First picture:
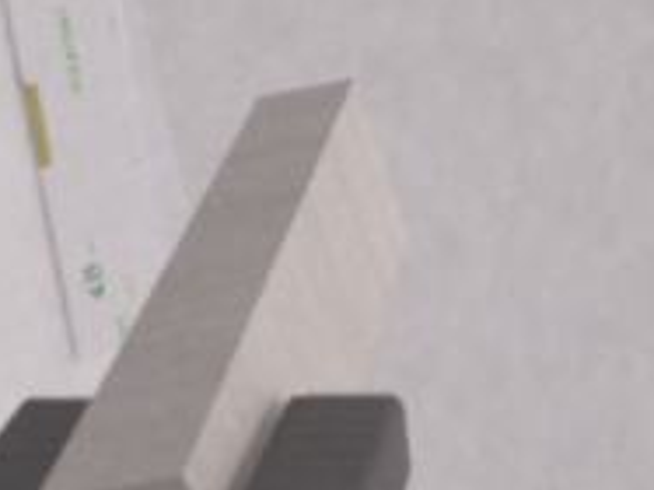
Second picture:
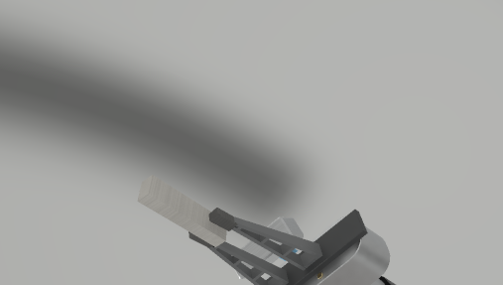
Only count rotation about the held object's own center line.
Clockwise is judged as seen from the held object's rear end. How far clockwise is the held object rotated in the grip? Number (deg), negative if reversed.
-11

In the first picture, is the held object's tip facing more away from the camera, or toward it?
away
